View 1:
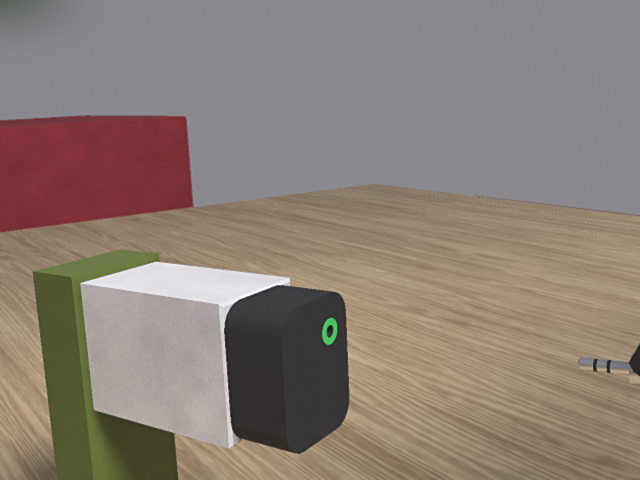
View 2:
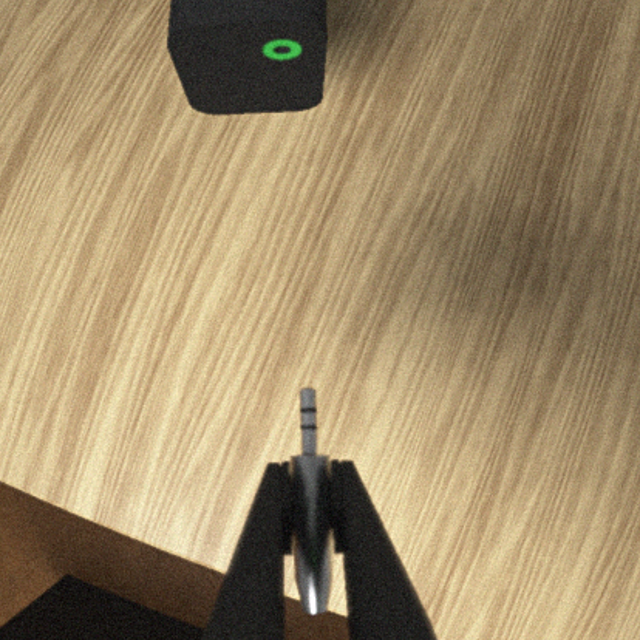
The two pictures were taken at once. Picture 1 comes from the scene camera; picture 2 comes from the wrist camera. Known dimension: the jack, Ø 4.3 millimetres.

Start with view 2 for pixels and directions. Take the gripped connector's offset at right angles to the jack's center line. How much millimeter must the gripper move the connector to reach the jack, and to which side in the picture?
4.4 mm to the left
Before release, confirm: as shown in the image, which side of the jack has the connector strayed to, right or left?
Right
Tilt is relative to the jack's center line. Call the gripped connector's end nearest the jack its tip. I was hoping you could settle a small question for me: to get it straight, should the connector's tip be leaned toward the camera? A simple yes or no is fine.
Yes
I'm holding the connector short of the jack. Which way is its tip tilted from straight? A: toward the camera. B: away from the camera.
B
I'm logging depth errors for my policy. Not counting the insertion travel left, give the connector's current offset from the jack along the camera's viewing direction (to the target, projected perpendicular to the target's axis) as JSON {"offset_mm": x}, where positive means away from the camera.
{"offset_mm": -0.7}
